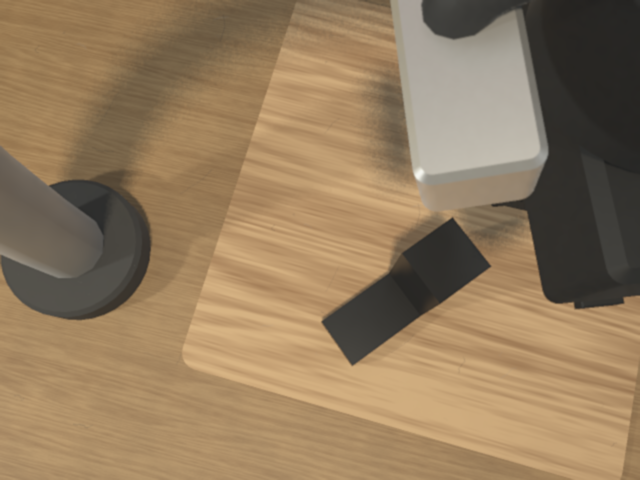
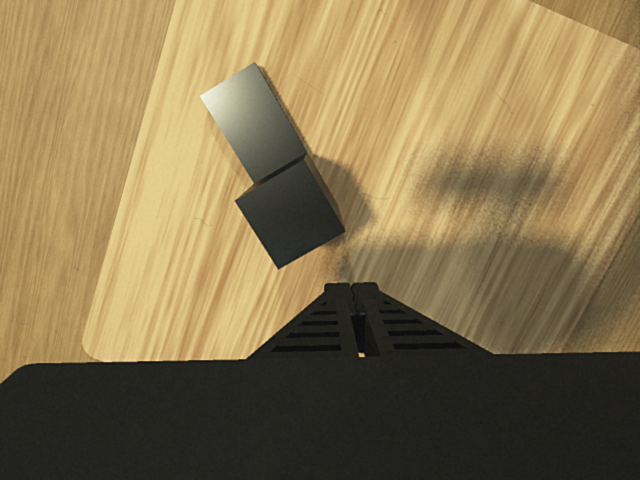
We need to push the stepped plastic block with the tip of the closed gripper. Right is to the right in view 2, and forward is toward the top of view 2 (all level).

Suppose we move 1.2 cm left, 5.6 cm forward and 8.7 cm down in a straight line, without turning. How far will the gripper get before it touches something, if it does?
About 6.1 cm
